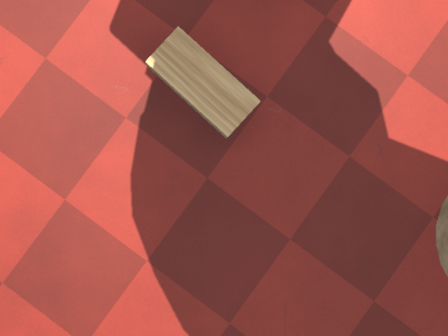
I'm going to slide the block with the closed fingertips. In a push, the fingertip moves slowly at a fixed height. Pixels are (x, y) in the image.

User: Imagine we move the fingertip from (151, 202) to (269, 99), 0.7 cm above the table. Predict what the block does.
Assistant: It slides, and turns counterclockwise by about 55° (seen from above).
